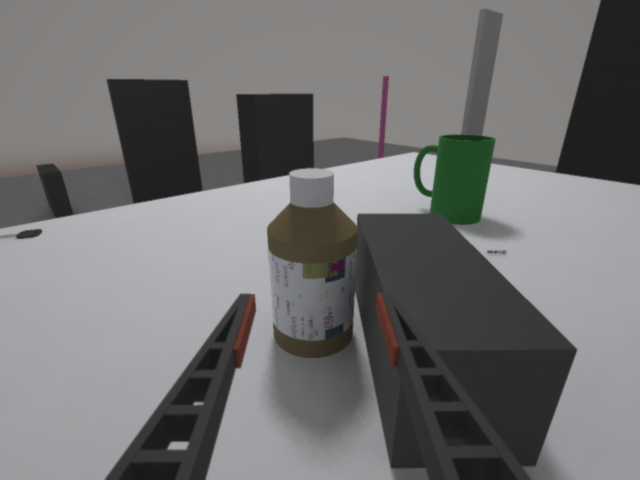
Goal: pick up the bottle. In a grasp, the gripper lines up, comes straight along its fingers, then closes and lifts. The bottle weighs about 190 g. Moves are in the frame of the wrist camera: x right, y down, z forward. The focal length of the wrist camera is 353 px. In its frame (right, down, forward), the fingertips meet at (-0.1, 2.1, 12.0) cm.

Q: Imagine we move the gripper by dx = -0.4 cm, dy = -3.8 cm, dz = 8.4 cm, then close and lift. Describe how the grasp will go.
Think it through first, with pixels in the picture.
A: Open fingertips: (275, 209) and (346, 209)
Their height above the table: 10.4 cm
Way in: clear.
Between the pads: nothing. They close 1.0 cm short of it.
Answer: The fingers miss it, and close on air.
